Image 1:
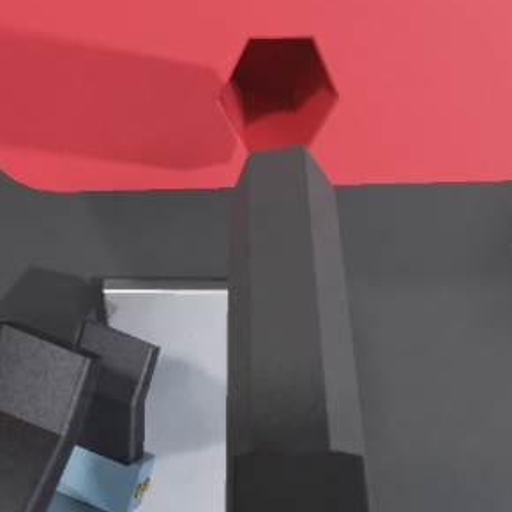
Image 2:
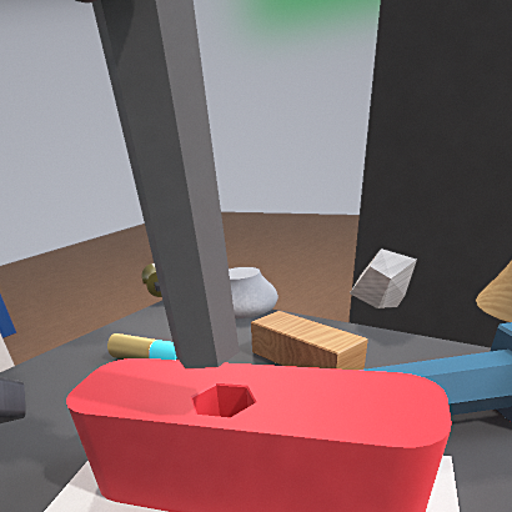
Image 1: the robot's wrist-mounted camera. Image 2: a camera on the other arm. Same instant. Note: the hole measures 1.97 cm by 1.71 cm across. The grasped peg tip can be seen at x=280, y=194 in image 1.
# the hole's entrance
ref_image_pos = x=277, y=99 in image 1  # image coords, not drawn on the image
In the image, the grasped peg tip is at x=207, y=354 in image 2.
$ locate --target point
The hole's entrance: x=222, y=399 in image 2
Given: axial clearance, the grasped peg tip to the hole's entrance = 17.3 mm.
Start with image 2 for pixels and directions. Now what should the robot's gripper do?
Swing the grasped peg's back end 3 degrees to the right, pivoting on its tip. Turn it 8 degrees clockwise, as seen from its back end. Move the grasped peg 2.8 mm to the right and 5.6 mm further from the camera. Then guide it straight in.
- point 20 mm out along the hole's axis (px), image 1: x=287, y=162
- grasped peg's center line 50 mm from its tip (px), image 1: x=293, y=429
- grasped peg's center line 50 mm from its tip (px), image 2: x=160, y=105
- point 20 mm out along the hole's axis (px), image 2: x=215, y=334
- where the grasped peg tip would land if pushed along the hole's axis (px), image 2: x=214, y=410
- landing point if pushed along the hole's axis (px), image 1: x=273, y=139
